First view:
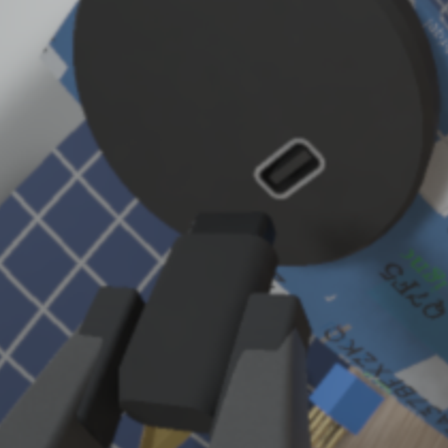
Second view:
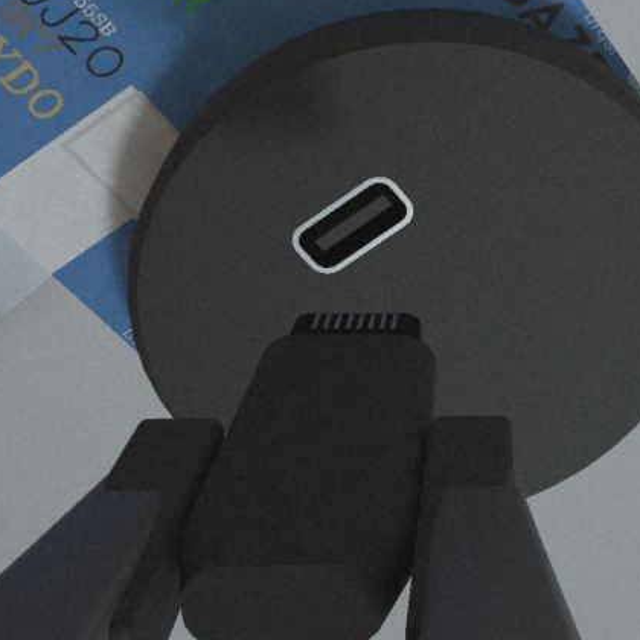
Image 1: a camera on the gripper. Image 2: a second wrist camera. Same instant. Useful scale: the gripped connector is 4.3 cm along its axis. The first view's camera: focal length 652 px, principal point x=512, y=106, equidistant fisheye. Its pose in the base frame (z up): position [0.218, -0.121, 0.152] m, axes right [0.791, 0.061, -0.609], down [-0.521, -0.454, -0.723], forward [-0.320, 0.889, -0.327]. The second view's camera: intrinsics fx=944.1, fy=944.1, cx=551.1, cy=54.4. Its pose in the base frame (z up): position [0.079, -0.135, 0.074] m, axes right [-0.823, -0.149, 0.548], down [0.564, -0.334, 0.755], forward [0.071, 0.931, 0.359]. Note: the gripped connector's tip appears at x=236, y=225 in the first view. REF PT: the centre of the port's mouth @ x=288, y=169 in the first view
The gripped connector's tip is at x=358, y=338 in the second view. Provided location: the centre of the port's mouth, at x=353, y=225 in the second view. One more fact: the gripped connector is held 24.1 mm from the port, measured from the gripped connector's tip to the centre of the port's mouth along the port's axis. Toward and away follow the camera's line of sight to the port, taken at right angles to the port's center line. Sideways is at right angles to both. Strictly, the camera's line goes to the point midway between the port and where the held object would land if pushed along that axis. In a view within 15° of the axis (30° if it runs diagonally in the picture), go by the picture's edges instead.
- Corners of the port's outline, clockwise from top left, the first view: x=255, y=174, x=300, y=138, x=324, y=164, x=278, y=198
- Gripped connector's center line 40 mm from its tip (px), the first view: x=173, y=401
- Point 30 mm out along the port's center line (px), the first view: x=235, y=255
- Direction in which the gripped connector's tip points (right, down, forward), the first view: [-0.04, -0.55, 0.84]
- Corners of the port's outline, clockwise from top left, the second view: x=292, y=238, x=381, y=177, x=413, y=213, x=325, y=273
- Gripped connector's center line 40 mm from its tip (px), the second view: x=291, y=580
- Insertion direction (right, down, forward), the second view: [-0.15, -0.33, 0.93]
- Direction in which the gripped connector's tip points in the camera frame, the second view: [-0.06, -0.23, 0.97]
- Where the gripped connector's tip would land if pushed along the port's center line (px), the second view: x=365, y=240
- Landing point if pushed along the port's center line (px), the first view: x=279, y=159
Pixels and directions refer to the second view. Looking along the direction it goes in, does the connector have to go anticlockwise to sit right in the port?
Yes
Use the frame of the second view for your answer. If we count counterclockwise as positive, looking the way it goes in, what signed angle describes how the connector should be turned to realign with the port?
36°
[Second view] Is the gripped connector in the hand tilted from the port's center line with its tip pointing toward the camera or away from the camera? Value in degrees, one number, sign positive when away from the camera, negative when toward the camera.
6
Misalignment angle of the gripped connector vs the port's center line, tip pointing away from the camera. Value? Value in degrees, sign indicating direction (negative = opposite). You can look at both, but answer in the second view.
6
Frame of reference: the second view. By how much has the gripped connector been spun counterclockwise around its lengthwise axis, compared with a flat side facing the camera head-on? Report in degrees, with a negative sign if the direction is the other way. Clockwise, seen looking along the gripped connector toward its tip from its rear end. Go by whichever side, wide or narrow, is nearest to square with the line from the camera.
15
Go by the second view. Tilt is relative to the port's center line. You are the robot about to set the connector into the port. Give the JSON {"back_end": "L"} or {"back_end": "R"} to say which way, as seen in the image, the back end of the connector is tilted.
{"back_end": "L"}
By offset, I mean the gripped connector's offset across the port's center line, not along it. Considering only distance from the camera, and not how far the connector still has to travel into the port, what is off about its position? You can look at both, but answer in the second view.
It is too far from the camera
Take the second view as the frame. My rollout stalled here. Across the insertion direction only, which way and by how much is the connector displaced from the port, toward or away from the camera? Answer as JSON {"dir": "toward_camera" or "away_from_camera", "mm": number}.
{"dir": "away_from_camera", "mm": 2}
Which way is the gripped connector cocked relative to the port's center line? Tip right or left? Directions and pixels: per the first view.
Left
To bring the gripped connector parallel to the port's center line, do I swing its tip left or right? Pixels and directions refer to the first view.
Right
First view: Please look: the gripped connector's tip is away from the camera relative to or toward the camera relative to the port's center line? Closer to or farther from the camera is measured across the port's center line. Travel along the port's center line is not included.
Toward
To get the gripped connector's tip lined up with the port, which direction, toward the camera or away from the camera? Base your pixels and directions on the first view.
Away
